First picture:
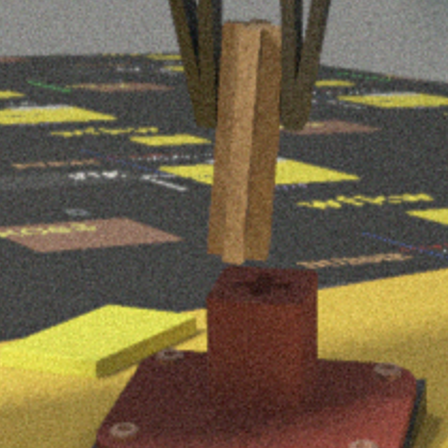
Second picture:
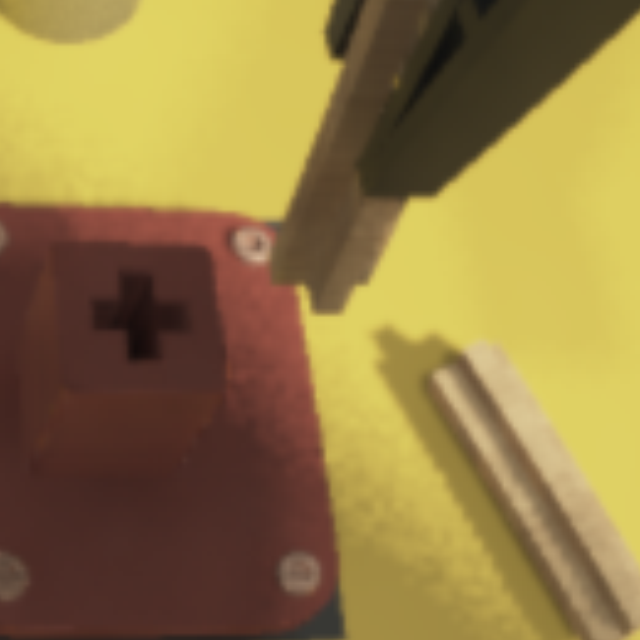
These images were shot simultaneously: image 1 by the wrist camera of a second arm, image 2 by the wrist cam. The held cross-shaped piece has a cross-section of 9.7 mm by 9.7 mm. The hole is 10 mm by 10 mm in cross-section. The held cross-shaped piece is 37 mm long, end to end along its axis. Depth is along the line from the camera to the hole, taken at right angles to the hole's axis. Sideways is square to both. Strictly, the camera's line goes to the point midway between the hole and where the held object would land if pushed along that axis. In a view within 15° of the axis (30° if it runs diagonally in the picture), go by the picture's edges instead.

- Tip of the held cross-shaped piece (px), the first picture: x=238, y=254
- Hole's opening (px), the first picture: x=262, y=284
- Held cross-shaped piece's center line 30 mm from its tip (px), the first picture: x=252, y=72
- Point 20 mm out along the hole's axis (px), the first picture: x=260, y=173
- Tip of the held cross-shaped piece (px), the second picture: x=317, y=272
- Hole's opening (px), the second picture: x=140, y=314
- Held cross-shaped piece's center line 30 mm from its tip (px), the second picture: x=413, y=52
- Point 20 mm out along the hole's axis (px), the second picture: x=193, y=204
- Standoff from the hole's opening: 10.8 mm
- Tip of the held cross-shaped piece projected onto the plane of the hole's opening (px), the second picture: x=282, y=326
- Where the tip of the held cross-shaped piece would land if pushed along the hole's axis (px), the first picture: x=239, y=315
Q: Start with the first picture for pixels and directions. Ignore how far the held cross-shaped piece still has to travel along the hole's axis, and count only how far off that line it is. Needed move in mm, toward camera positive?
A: -14.3 mm
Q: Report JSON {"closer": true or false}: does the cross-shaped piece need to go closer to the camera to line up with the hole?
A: {"closer": false}
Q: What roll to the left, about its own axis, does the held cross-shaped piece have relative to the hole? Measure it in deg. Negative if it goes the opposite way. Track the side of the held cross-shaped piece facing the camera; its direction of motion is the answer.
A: -0.3
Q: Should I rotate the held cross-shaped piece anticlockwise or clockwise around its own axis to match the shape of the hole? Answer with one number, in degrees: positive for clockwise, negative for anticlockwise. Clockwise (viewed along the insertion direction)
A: 0.3
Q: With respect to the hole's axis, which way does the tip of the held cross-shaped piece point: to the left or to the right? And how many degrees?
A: Left, 5.5 degrees
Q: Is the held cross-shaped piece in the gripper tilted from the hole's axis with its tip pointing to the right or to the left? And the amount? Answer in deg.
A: Left, 5.5 degrees
